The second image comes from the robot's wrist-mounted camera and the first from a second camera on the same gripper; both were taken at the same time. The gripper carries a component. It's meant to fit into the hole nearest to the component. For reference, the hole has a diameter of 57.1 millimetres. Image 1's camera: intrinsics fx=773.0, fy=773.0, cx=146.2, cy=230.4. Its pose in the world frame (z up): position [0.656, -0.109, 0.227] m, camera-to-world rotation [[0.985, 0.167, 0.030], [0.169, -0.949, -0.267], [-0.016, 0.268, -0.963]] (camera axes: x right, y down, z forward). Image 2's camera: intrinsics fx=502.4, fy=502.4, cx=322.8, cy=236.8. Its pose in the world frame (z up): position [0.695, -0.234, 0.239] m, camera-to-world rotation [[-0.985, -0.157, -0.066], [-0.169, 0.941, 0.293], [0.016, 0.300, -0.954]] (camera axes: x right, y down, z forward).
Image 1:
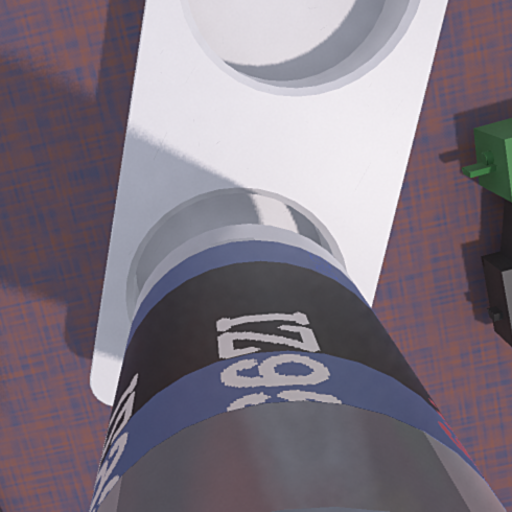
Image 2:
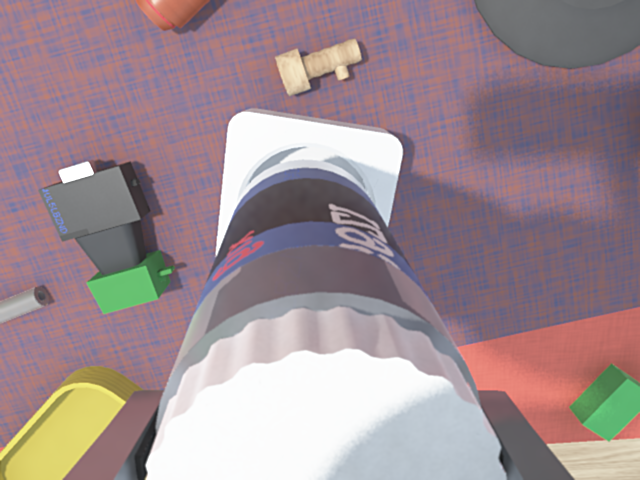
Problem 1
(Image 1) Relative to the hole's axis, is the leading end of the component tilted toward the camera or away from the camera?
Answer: Away
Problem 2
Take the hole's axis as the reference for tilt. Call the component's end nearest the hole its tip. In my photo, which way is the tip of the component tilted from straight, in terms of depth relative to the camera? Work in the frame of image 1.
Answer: Away from the camera
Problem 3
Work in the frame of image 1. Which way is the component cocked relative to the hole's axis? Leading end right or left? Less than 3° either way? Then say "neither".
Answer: neither
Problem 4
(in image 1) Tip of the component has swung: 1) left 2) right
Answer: 2
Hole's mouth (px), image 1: (236,296)
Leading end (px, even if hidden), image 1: (247,334)
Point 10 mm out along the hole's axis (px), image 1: (240,309)
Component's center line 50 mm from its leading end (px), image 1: (266,437)
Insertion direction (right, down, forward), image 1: [0.02, -0.27, 0.96]
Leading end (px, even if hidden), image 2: (305,230)
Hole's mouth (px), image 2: (306,213)
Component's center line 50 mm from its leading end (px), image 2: (309,284)
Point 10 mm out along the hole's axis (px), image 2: (305,219)
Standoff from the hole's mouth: 26.4 mm
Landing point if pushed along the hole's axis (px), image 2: (306,213)
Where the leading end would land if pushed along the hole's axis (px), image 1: (236,296)
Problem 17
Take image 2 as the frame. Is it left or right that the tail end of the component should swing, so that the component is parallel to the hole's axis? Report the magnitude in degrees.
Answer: Left, 2°
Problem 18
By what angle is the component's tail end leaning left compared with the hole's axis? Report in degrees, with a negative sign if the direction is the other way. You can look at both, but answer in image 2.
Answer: -2
